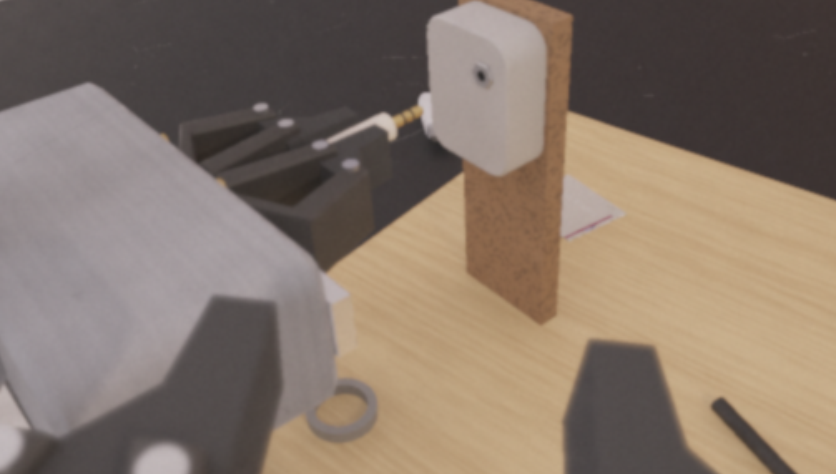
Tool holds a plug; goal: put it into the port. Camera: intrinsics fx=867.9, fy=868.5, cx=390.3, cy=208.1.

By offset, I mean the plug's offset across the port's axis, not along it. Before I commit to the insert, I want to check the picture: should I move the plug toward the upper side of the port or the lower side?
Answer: Move it toward the upper side in the picture.

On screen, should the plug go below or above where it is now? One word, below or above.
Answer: above
